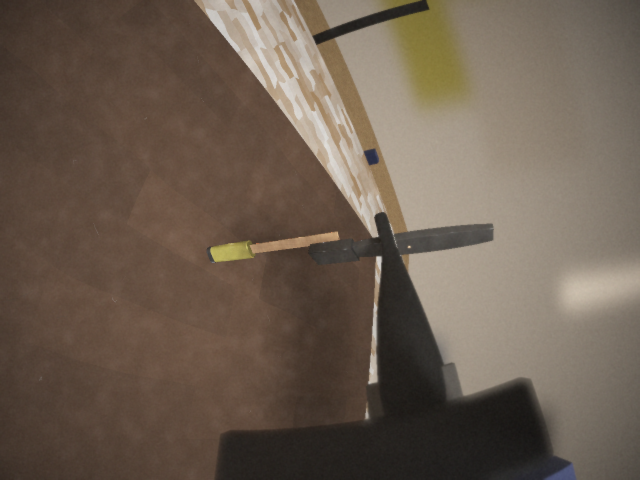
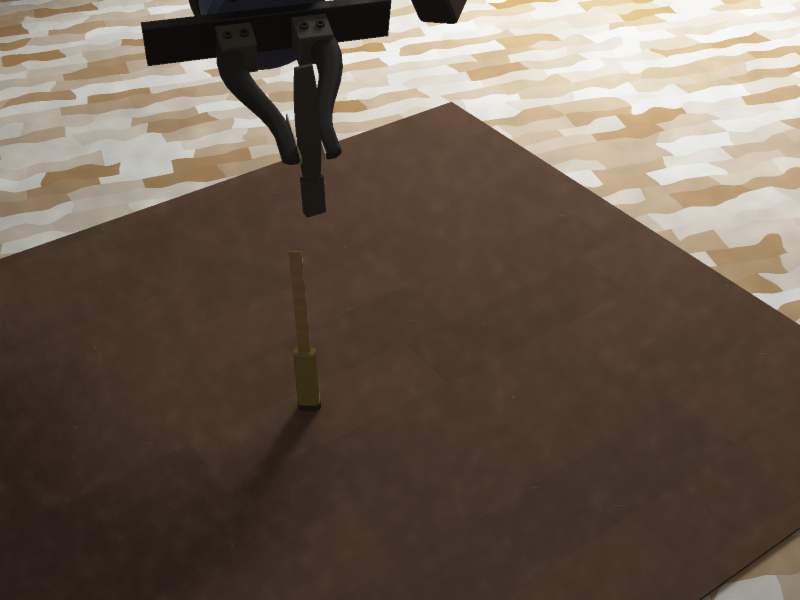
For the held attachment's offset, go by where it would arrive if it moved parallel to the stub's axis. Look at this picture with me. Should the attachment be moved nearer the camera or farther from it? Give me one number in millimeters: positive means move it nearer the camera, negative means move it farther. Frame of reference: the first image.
-30.4 mm

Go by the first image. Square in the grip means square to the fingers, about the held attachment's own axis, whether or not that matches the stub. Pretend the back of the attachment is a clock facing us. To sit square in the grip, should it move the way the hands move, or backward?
It should move the way the hands move, 10.6°.

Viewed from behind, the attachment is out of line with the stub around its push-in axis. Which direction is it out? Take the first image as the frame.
Counterclockwise

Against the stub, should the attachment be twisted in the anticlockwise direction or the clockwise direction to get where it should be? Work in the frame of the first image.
clockwise

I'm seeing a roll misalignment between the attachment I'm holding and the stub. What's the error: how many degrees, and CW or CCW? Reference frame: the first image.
32.0° CCW

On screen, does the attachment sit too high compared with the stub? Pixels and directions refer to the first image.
No

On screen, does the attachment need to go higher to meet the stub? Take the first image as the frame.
Yes

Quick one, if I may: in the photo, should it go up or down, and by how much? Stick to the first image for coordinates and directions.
Up, 7.1 mm
